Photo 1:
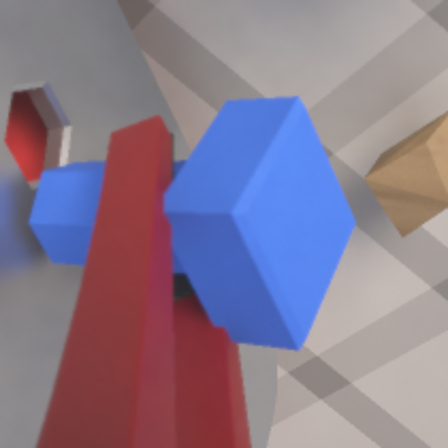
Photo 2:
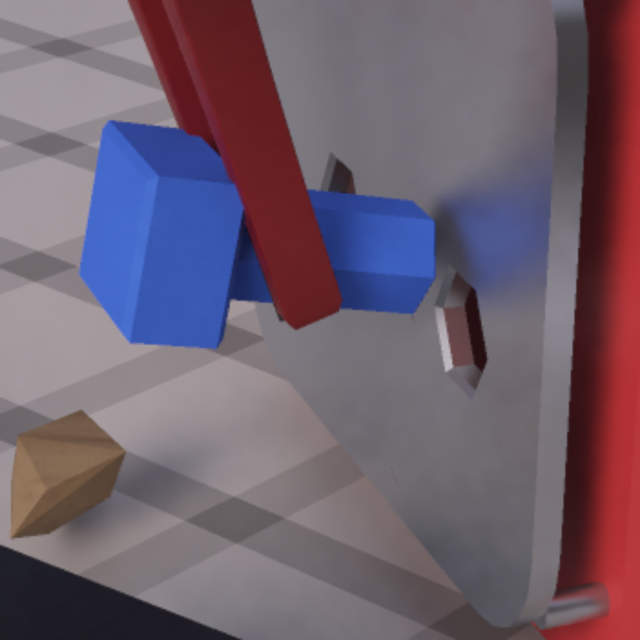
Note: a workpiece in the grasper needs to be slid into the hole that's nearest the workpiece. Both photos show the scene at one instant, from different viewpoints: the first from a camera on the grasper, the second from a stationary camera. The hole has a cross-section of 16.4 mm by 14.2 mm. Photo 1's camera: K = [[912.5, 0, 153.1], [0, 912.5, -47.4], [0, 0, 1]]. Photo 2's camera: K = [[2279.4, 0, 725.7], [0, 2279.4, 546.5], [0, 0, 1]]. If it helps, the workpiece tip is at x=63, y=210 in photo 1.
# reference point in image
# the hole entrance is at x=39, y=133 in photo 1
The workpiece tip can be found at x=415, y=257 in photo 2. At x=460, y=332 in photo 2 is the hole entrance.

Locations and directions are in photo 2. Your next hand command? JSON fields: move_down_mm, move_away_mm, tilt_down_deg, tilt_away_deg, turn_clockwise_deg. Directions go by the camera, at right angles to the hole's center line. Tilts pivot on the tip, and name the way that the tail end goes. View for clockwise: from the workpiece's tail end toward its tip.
{"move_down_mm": 10.7, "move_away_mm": -5.9, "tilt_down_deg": 11, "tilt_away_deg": 5, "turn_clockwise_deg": 1}
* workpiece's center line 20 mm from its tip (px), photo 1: x=167, y=214
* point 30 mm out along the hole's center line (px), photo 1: x=210, y=99
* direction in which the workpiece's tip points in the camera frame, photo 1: [-0.79, 0.15, 0.60]
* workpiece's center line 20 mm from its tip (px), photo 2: x=275, y=244
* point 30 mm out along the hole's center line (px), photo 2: x=243, y=361
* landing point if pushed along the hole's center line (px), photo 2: x=433, y=255
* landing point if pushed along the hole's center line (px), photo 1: x=49, y=212

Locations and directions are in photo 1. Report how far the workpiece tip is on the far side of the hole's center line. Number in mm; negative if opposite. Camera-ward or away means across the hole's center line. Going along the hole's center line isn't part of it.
-0.4
